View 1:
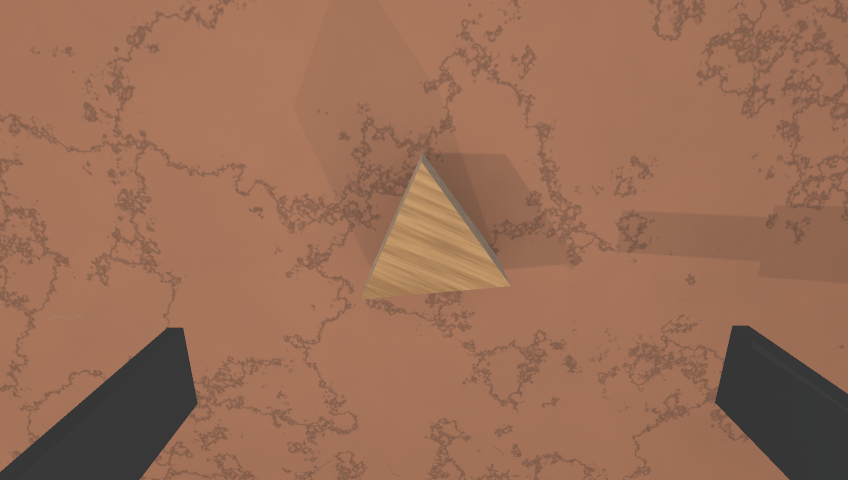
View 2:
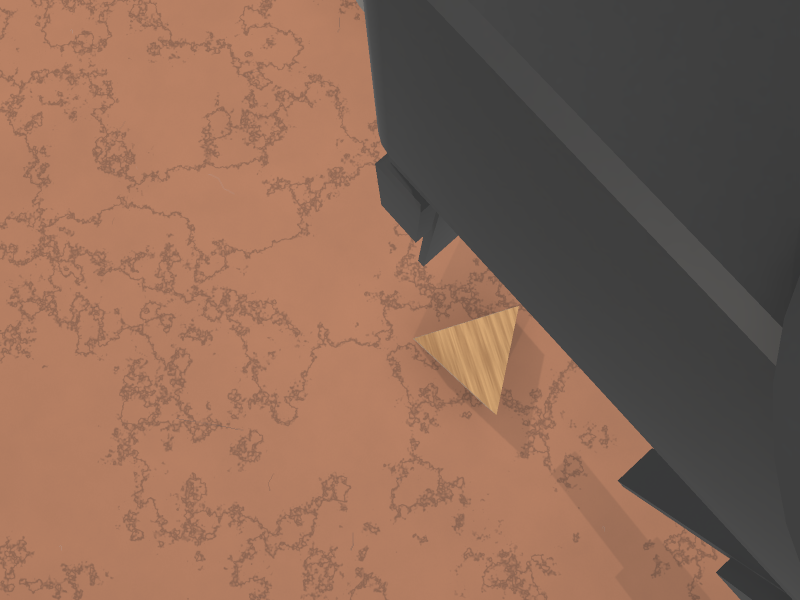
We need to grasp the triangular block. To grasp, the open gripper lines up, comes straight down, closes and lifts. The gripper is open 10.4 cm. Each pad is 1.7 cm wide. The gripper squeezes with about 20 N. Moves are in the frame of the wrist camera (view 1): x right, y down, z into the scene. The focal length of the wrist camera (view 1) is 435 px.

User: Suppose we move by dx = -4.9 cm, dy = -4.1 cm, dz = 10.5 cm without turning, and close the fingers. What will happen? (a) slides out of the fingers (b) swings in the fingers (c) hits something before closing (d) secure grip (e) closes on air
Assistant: c

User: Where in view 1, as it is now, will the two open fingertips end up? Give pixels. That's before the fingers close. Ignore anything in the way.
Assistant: (209, 202) and (445, 201)
